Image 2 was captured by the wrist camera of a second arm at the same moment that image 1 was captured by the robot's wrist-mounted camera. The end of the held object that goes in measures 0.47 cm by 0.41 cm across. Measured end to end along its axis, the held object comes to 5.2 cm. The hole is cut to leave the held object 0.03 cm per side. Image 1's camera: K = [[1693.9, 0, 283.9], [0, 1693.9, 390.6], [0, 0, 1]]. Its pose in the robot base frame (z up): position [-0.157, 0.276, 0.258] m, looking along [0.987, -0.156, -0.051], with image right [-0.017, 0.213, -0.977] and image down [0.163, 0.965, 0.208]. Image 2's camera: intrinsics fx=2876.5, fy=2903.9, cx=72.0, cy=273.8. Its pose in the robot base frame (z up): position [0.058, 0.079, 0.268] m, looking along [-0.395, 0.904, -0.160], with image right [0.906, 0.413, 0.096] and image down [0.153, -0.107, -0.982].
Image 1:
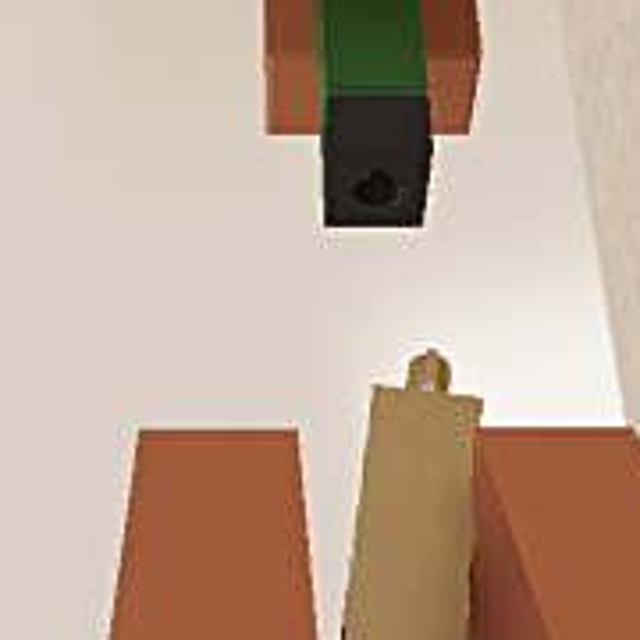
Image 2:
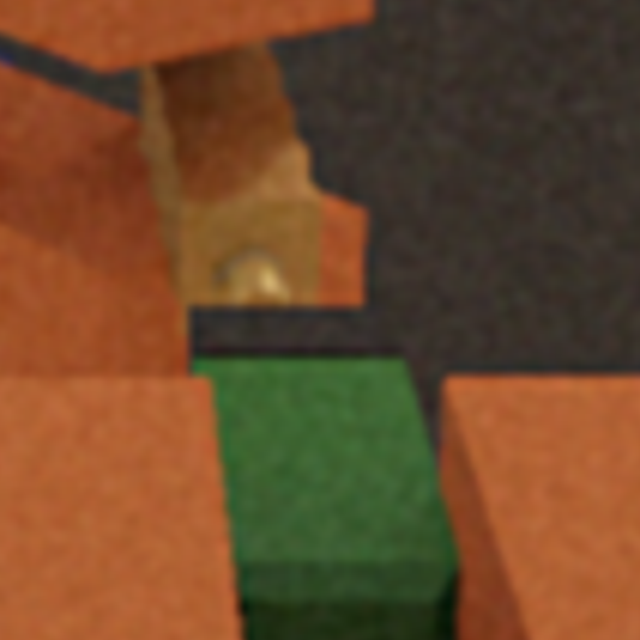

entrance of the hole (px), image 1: (377, 192)
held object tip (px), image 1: (430, 366)
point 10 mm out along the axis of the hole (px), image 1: (382, 272)
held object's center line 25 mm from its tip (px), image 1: (406, 598)
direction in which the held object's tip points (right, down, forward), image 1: [0.13, -0.77, 0.62]
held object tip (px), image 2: (263, 317)
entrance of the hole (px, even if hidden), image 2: (285, 385)
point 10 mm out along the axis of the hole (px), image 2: (273, 323)
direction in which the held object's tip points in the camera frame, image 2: [0.07, 0.48, -0.88]
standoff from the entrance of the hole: 21 mm
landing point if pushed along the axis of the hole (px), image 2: (285, 445)
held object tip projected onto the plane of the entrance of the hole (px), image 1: (415, 193)
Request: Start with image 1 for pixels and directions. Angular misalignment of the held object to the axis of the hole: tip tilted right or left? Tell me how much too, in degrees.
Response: right, 8°
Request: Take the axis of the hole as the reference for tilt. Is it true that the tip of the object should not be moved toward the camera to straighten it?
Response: No
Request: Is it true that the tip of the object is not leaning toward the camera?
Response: Yes
